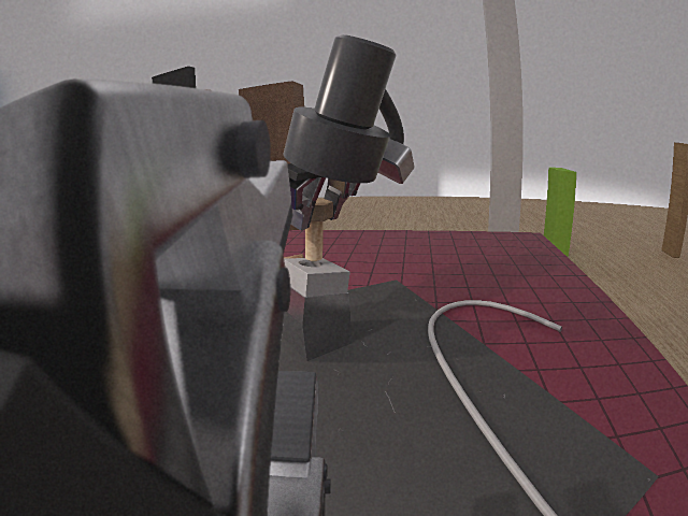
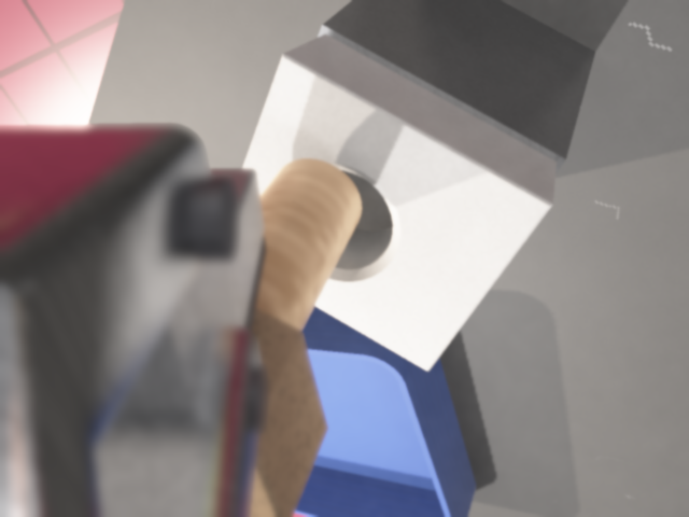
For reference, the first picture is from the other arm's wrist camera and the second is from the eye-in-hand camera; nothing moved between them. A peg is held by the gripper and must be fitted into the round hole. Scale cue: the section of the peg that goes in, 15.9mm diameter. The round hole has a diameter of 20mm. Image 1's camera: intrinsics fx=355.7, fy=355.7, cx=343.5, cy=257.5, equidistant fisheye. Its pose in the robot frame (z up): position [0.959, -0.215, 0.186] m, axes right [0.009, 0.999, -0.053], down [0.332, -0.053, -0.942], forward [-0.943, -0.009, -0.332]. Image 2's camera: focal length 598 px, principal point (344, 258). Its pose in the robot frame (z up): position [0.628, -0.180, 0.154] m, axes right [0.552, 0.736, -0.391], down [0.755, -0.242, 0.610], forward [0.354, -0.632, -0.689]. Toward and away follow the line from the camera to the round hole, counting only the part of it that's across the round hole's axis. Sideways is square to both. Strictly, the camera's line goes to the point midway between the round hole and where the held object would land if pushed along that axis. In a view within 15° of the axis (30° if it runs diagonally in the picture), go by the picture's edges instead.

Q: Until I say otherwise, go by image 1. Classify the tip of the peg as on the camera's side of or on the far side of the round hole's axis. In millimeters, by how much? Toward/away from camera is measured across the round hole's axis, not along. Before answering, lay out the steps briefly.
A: Image 1: tip at (313, 258), round hole at (311, 263)
Image 2: tip at (318, 197), round hole at (336, 225)
Let g be the gap along the axis, d the offset away from image 1's camera, and s the offset to the right in image 1
s ≈ 2.2 mm
In image 1 it looks 5.0 mm out along the axis: 0.97 g + 0.24 d = 5.0
In image 2 it looks -5.4 mm across the axis (right is positive): -0.93 d + 0.36 s = -5.4
Solving: g = 3.5 mm, d = 6.7 mm
Answer: Far side, 6.7 mm

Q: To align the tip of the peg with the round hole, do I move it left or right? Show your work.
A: Tip at (313, 258), round hole at (311, 263)
Gap along the axis ≈ 3.5 mm
Pushed straight in, it lands at (313, 262)
Its miss has a component of 2.4 px right
Scale that way ≈ 1.1 px/mm
Offset = 2.4 / 1.1 = 2.2 mm
Answer: Left

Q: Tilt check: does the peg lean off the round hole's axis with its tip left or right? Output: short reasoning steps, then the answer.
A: Tip at (313, 258)
30 mm back along its center line: (314, 226)
If it were straight, that would be at (317, 225)
The difference has a component of 3.0 px left
At about 1.12 px/mm, that's 3.0 / 1.12 = 2.7 mm
Its tail end leans asin(2.7 / 30) = 5° that way, so its tip points right
Answer: Right

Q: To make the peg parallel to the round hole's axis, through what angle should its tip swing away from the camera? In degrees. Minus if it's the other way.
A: -8
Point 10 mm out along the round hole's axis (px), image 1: (312, 252)
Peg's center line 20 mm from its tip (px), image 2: (271, 270)
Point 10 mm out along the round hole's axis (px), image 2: (316, 251)
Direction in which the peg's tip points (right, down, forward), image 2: [0.31, -0.61, 0.73]
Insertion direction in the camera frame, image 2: [0.32, -0.47, 0.82]
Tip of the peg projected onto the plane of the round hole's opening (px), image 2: (325, 189)

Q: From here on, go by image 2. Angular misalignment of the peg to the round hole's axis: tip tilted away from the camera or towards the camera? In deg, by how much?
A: Towards, 7°
